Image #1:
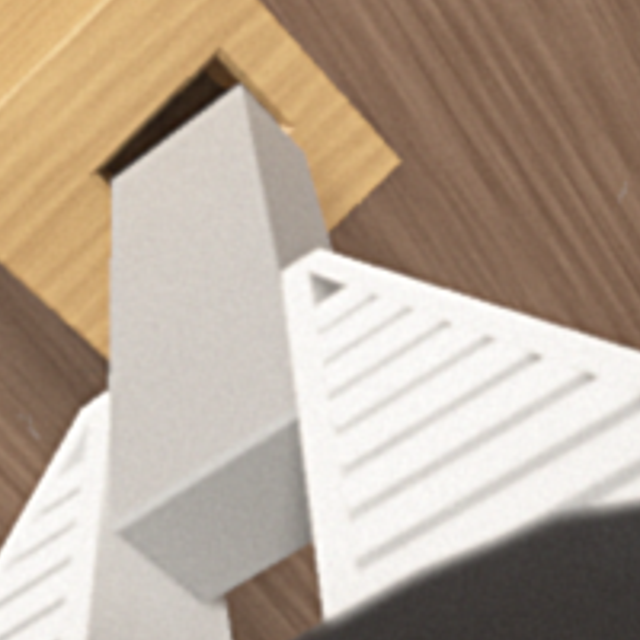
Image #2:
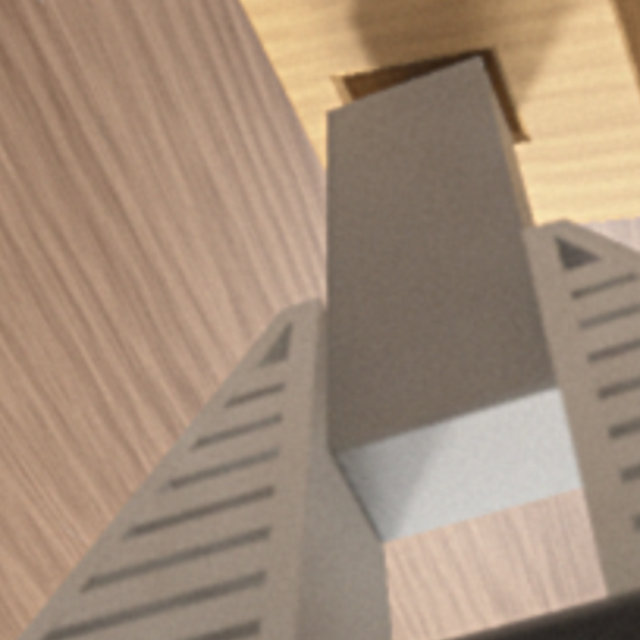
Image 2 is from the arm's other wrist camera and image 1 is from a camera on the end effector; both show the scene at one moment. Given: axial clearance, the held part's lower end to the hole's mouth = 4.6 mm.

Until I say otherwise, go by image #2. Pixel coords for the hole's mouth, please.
(429, 108)
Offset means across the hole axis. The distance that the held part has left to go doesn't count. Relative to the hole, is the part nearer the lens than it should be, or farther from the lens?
Nearer
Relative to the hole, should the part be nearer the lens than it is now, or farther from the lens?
Farther
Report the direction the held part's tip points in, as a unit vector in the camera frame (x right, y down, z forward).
[0.00, -0.47, 0.88]
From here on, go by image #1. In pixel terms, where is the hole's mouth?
(193, 151)
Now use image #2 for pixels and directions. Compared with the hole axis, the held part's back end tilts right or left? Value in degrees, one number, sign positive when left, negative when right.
-14.4
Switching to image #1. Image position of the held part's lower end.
(207, 164)
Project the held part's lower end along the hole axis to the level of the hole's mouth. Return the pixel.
(197, 155)
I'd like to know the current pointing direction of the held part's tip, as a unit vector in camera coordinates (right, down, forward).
[0.00, -0.47, 0.88]
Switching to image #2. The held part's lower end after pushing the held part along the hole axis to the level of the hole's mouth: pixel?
(426, 102)
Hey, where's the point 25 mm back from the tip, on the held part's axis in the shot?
(434, 228)
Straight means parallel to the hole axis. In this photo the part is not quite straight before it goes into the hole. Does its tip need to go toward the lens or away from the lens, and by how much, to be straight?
Toward the lens, 12.5°
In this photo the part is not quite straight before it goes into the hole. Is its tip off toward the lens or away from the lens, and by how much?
Away from the lens, 12.5°
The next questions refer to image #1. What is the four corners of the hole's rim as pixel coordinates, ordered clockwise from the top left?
(98, 175), (219, 56), (285, 128), (167, 242)
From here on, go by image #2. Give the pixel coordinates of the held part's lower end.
(419, 122)
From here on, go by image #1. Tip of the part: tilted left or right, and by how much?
Right by 13.1°
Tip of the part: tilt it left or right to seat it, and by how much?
Left by 13.1°
